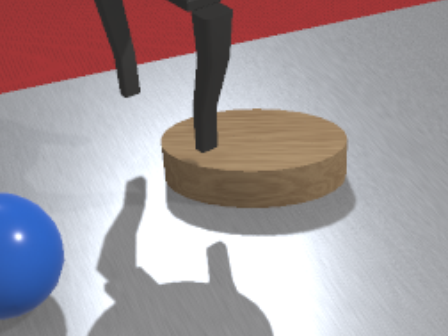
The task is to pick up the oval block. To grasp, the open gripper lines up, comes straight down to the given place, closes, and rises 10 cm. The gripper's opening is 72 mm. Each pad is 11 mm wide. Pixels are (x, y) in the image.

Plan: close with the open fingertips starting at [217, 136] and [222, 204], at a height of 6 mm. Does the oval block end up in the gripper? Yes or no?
Yes
